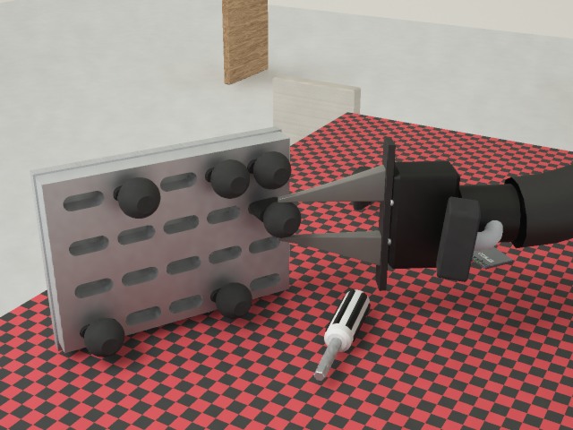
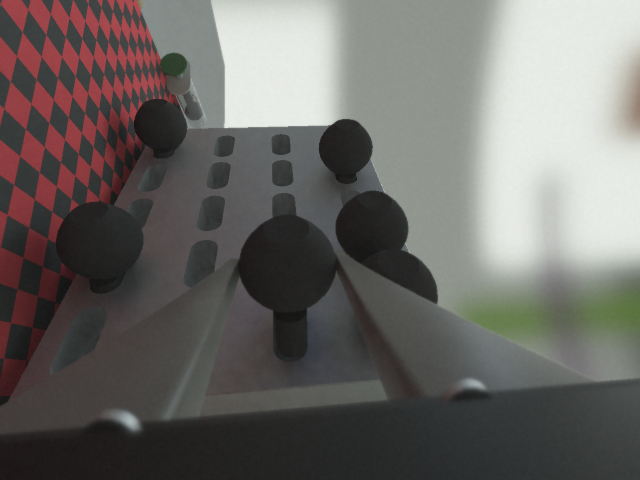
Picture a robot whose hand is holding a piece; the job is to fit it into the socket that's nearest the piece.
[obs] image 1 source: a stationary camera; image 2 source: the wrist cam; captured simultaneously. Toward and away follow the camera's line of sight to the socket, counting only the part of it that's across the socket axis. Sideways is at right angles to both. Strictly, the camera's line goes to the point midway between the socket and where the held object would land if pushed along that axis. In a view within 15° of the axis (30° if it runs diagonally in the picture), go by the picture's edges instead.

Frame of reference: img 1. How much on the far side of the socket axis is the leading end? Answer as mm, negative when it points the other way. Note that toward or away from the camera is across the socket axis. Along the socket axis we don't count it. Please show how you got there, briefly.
Img 1: leading end at [264, 205], socket at [264, 205]
Img 2: leading end at [291, 325], socket at [289, 325]
Let g be the gap along the axis, d the offset away from img 1's camera, and s the offset downward in img 1
s ≈ -0.3 mm
In img 1 it looks -0.3 mm out along the axis: 0.59 g + 0.81 d = -0.3
In img 2 it looks 0.2 mm out along the axis: 0.61 g - 0.56 d + 0.55 s = 0.2
Solving: g = 0.2 mm, d = -0.5 mm
Answer: -0.5

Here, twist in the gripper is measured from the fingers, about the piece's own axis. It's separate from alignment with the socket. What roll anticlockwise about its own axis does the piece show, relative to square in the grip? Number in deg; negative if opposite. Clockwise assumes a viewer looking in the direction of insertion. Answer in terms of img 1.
0

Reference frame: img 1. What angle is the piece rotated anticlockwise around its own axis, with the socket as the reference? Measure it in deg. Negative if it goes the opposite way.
0
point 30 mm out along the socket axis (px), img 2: [286, 265]
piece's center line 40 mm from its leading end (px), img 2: [286, 240]
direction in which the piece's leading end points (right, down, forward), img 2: [-0.02, 0.77, 0.64]
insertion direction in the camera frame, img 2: [-0.02, 0.77, 0.64]
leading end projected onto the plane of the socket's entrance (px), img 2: [291, 325]
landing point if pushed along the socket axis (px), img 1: [264, 205]
